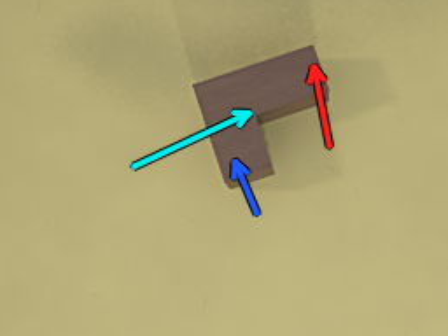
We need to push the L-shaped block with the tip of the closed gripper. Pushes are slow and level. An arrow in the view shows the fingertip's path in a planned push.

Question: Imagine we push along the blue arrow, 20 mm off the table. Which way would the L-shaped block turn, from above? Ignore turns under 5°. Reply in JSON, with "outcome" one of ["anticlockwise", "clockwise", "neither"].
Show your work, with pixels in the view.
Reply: The push goes from [256, 213] to [235, 161].
In the view, it goes mostly up.
The center of mass is at [256, 111].
The push's line passes left of the center of mass.
Pushing up, left of the center of mass, turns it clockwise.
Answer: {"outcome": "clockwise"}
